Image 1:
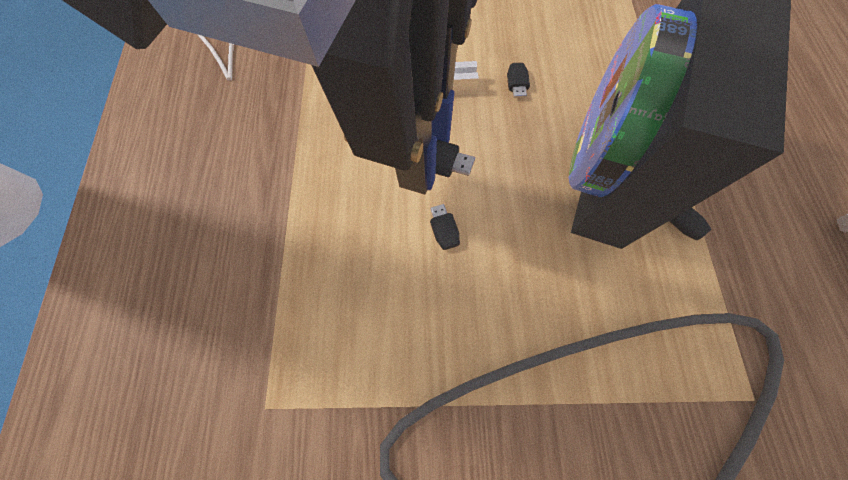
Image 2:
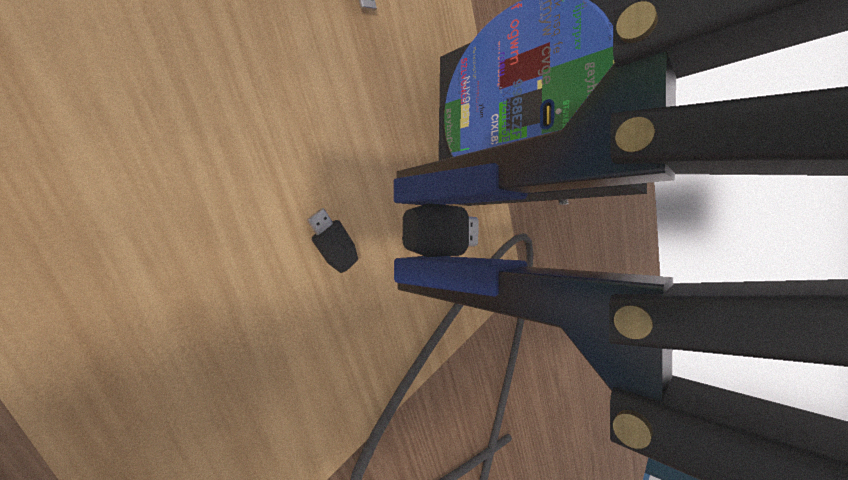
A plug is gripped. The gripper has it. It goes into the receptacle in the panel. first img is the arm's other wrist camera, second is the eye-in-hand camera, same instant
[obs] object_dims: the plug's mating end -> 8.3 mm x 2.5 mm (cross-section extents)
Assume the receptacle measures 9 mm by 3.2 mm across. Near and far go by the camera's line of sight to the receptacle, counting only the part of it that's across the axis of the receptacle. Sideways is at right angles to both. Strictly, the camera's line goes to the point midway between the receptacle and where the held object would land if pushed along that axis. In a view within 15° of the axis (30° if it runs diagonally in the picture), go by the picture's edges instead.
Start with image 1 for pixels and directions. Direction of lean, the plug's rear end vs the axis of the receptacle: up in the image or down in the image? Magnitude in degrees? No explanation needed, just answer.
down, 1.9°
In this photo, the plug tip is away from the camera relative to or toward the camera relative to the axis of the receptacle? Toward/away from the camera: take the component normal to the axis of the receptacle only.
toward
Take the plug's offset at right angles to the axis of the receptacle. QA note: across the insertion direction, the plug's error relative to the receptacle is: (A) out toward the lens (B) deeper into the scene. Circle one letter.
A
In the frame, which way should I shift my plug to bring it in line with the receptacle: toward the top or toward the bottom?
top
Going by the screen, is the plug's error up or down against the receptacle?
The error is down on the screen.
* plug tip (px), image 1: (472, 166)
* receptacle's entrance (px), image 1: (615, 103)
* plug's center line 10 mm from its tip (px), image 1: (446, 159)
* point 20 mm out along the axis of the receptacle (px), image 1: (564, 90)
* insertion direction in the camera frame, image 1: [0.94, 0.32, -0.15]
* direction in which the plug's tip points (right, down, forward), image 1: [0.94, 0.30, -0.19]
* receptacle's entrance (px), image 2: (547, 114)
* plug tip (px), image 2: (475, 231)
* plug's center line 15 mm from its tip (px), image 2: (438, 230)
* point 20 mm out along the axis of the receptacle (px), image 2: (521, 97)
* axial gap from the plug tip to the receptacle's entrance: 43.8 mm
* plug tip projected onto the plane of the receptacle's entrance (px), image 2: (542, 234)
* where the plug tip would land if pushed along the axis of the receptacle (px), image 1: (590, 202)
